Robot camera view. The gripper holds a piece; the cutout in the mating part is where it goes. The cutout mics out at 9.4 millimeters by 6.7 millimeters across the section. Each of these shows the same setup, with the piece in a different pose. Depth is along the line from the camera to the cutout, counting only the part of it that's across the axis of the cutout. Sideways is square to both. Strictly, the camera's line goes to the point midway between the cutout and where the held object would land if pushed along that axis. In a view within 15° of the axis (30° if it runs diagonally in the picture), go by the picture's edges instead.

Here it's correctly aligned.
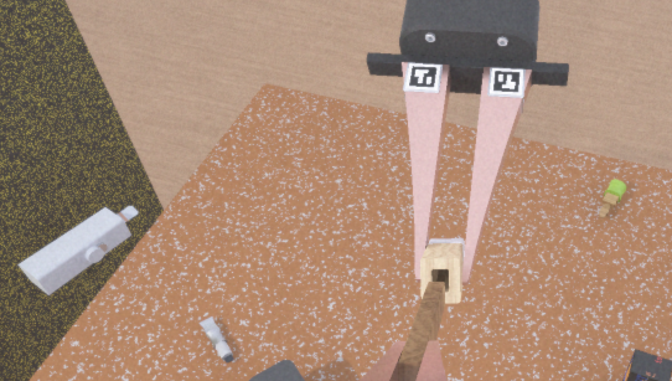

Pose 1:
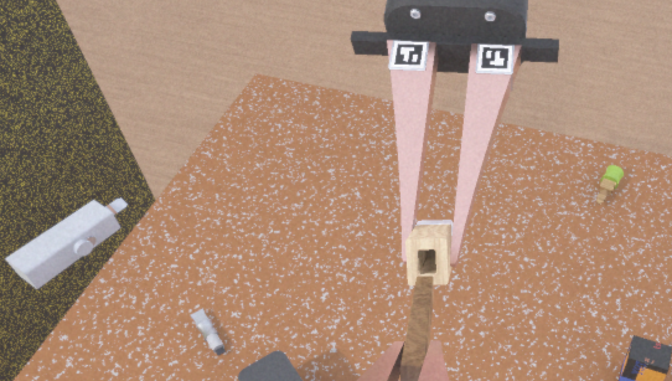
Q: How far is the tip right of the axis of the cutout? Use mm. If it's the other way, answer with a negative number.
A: 3
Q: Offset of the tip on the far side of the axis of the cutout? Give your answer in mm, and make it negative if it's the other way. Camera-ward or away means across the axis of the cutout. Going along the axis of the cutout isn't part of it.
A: 7

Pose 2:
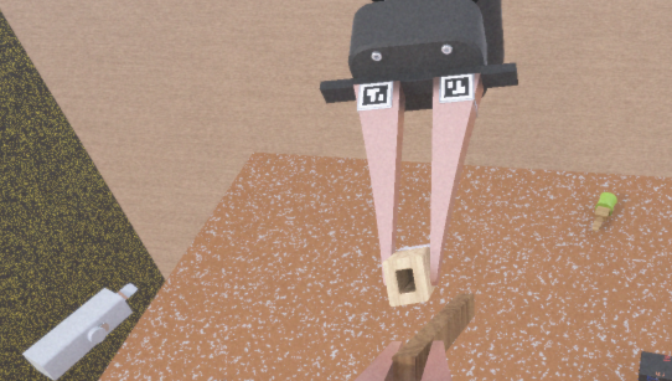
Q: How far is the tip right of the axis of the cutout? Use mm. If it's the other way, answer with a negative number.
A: 24
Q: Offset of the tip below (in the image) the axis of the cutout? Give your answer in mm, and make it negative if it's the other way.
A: 6

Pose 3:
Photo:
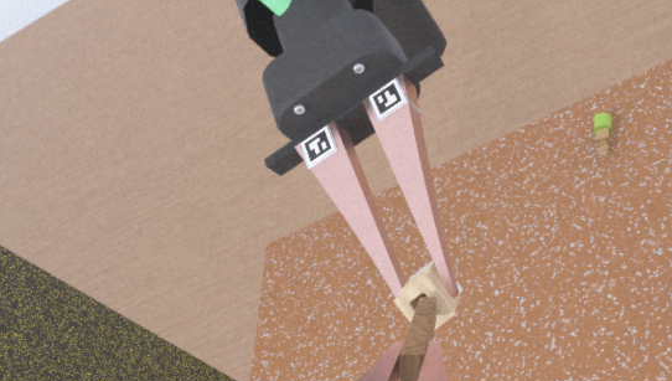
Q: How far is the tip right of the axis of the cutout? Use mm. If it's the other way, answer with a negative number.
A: 1
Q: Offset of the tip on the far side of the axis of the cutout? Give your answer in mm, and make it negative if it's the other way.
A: -1

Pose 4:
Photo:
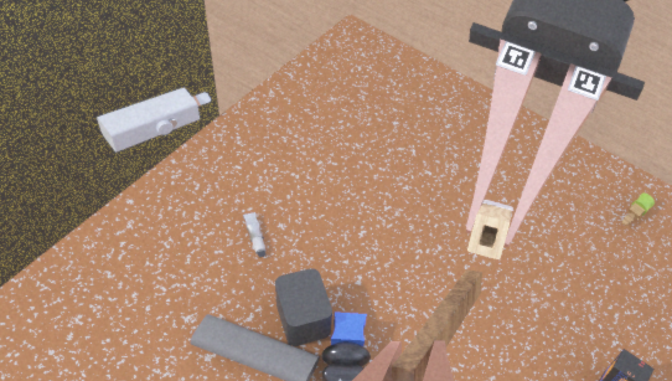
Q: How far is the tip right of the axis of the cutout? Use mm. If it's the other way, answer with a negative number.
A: -1
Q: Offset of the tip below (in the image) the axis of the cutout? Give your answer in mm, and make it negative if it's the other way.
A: 3

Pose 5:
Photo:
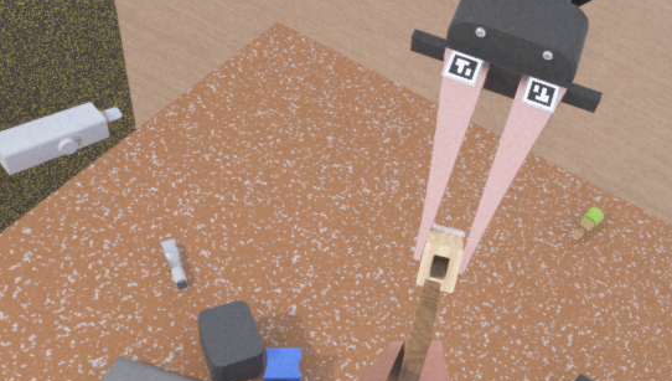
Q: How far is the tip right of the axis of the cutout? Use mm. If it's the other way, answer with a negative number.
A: -2
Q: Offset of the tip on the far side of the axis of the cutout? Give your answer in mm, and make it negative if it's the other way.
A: 3

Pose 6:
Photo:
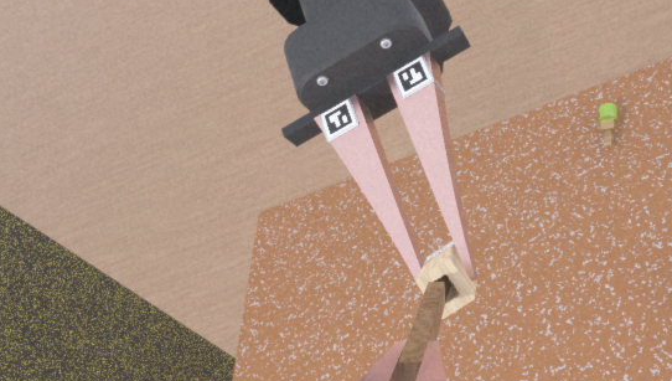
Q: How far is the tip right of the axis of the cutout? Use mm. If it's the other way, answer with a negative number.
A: -3
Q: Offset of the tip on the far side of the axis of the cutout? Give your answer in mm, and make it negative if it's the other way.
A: 1

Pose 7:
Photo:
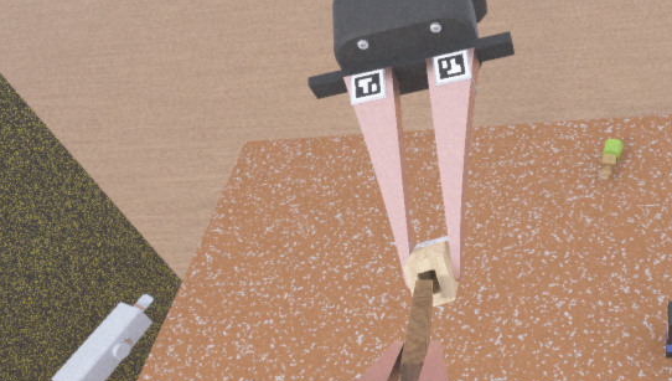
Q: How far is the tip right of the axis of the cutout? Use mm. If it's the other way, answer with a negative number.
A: -1
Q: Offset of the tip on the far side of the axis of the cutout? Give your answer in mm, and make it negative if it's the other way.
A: 2
